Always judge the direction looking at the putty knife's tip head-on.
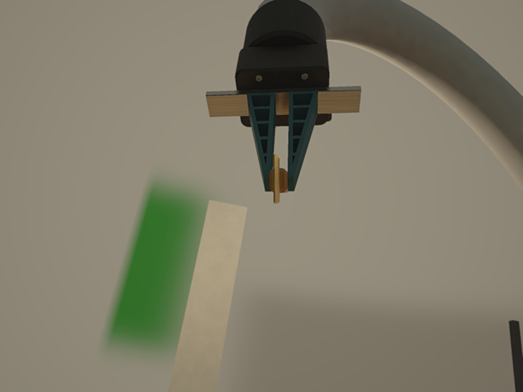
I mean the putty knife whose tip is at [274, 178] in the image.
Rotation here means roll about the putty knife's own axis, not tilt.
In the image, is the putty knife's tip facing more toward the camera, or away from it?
Toward
